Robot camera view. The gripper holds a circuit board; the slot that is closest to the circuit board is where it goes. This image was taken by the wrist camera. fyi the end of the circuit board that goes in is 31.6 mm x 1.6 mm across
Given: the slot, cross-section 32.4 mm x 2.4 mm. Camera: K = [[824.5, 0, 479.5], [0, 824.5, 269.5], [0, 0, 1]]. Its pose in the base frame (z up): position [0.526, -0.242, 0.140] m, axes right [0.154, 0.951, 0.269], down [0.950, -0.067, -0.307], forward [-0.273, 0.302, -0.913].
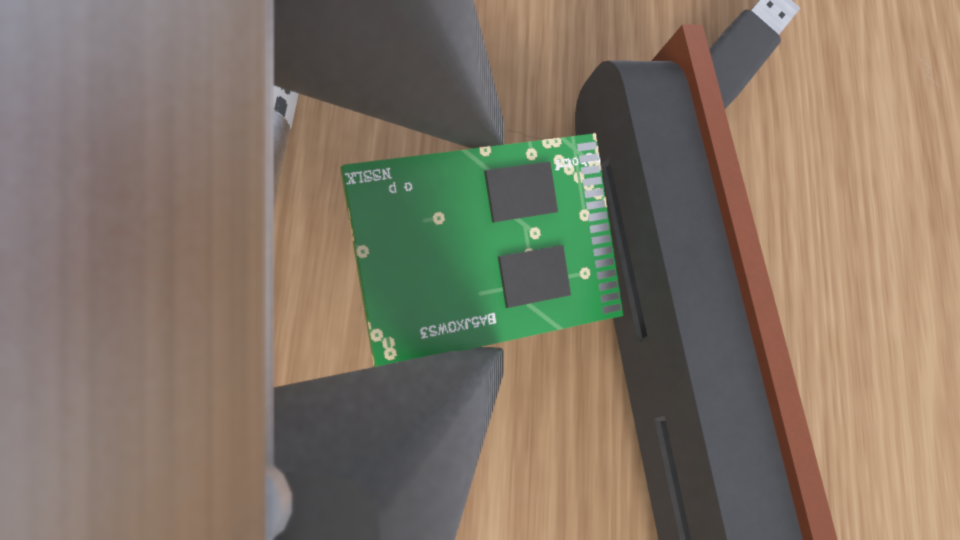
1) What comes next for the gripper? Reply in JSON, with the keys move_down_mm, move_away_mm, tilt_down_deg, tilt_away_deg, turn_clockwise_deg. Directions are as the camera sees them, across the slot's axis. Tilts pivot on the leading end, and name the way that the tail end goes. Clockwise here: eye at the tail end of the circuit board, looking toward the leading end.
{"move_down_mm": 4.1, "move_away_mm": 2.2, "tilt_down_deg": -6, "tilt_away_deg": 4, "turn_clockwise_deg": -18}
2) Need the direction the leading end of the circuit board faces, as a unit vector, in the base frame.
[-0.12, 0.99, -0.04]
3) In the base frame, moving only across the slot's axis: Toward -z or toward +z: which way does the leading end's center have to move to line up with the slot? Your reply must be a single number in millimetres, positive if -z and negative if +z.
3
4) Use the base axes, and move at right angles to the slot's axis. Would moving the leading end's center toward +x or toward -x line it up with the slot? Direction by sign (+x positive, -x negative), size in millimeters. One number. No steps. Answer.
3
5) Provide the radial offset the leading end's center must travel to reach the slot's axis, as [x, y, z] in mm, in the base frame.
[3.2, 0.0, -3.4]
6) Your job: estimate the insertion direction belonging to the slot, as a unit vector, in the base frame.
[0.00, 1.00, 0.00]
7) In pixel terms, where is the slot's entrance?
(623, 247)
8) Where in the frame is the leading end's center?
(607, 225)
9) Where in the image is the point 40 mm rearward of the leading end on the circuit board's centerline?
(385, 263)
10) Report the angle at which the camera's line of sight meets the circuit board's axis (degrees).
59°
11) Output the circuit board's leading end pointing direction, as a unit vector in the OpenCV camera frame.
[0.92, -0.17, 0.36]
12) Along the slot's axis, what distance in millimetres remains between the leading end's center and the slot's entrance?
4 mm
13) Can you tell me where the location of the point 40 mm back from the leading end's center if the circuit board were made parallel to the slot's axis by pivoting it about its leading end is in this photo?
(378, 238)
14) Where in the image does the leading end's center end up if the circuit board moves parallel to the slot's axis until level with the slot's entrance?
(627, 224)
